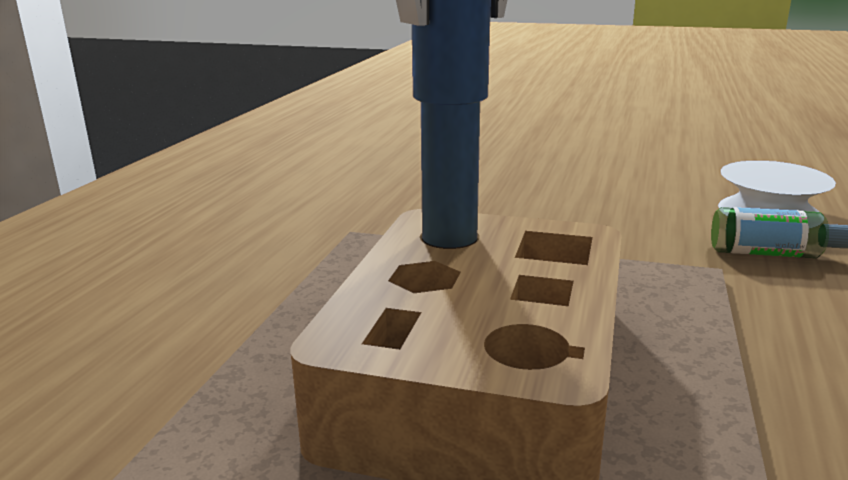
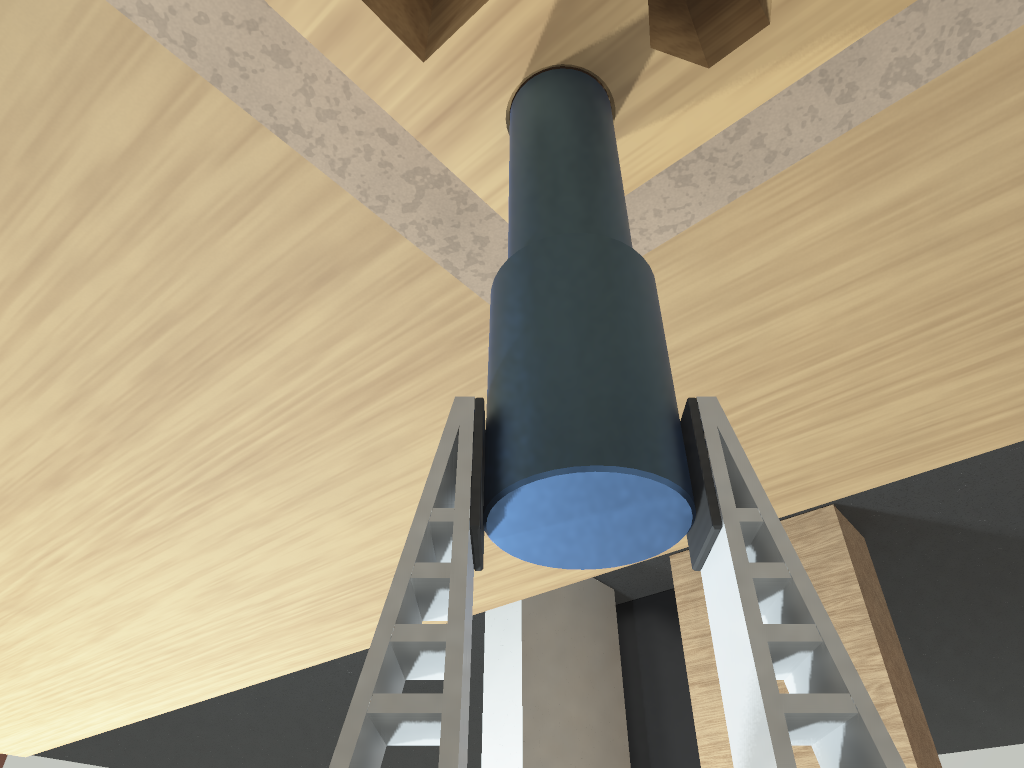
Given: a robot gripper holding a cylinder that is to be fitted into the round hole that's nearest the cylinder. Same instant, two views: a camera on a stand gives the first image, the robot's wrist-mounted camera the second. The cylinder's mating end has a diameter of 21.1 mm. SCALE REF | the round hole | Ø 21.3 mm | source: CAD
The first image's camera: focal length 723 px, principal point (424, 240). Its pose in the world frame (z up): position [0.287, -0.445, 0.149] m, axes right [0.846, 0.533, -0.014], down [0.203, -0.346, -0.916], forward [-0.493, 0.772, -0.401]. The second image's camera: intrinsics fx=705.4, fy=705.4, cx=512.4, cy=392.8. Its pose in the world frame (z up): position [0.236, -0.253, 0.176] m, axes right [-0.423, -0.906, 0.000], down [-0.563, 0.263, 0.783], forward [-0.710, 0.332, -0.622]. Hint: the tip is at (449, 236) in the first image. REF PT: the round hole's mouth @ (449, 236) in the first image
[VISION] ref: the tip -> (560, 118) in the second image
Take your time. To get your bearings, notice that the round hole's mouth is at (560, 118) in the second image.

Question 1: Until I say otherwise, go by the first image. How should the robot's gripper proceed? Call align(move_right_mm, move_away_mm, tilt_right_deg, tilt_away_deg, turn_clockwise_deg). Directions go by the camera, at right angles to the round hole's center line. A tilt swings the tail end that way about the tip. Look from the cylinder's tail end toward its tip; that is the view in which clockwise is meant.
align(-0.1, 0.1, 0, 0, 0)
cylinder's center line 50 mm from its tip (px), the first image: (450, 105)
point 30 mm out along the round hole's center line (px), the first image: (449, 160)
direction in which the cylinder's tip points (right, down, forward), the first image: [0.01, 0.92, 0.40]
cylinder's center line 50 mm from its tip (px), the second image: (571, 283)
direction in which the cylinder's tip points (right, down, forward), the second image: [0.00, -0.78, 0.62]
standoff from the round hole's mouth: 0 mm
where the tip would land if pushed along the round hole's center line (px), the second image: (560, 117)
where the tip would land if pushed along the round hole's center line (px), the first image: (449, 236)
